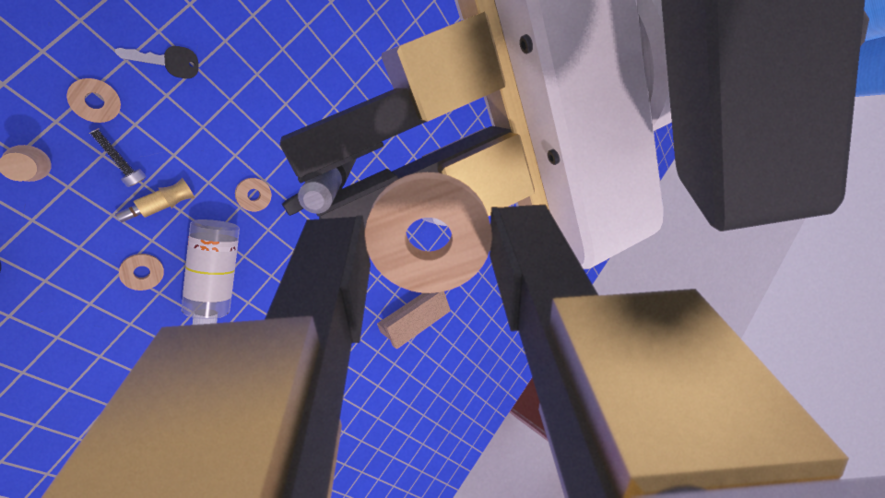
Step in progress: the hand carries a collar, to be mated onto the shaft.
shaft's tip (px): x=313, y=200
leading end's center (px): x=428, y=230
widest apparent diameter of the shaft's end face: 21 px
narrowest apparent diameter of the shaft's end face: 18 px
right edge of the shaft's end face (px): x=323, y=203
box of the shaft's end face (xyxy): [303, 190, 323, 209]
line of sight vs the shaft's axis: 24°
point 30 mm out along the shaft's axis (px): x=285, y=246
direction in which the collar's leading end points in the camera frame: [-0.02, -0.45, 0.89]
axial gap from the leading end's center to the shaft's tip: 22.1 mm
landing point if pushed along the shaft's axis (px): x=426, y=199
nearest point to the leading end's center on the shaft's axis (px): x=294, y=232
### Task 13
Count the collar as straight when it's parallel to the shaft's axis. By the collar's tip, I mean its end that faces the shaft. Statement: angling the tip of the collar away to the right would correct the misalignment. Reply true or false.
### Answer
false
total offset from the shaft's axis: 32.5 mm
